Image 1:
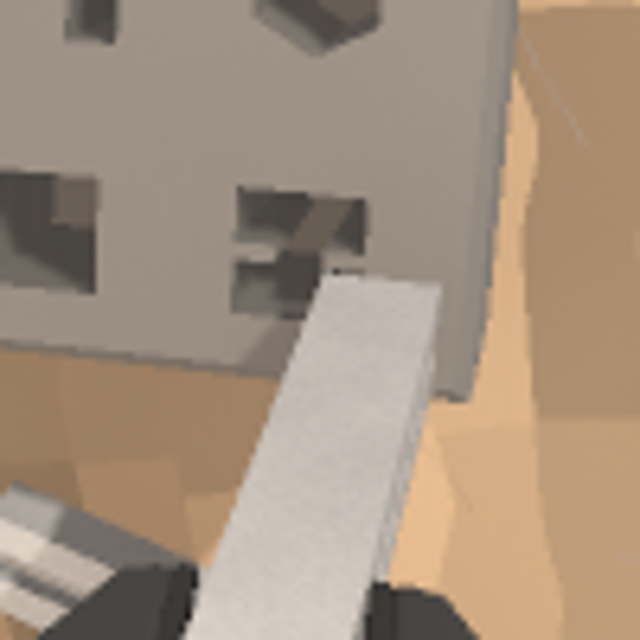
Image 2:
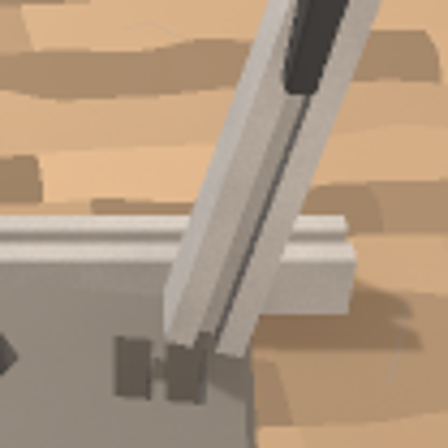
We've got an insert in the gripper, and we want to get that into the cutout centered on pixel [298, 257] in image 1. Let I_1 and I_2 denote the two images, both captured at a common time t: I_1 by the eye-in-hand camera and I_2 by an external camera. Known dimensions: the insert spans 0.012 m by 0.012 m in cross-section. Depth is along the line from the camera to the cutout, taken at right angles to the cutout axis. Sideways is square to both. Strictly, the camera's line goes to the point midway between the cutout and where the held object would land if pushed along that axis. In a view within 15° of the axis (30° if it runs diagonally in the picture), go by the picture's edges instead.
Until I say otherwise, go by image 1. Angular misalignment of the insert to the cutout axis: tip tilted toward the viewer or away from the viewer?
toward

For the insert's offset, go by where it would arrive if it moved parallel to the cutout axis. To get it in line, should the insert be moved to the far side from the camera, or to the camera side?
To the camera side, 2.5 mm.

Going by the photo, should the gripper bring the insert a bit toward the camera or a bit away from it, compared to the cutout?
A bit toward the camera, 2.5 mm.
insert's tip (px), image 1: [378, 332]
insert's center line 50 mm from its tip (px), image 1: [299, 592]
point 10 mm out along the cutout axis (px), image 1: [283, 280]
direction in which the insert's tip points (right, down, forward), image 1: [0.21, -0.56, 0.80]
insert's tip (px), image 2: [202, 323]
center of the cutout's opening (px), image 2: [159, 370]
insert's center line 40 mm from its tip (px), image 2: [277, 124]
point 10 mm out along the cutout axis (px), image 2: [166, 320]
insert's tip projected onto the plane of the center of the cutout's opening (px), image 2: [201, 333]
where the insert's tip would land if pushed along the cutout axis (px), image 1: [381, 326]

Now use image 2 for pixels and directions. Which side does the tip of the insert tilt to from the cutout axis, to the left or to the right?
left

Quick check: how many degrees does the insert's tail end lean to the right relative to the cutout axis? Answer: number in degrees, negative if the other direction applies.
9.3
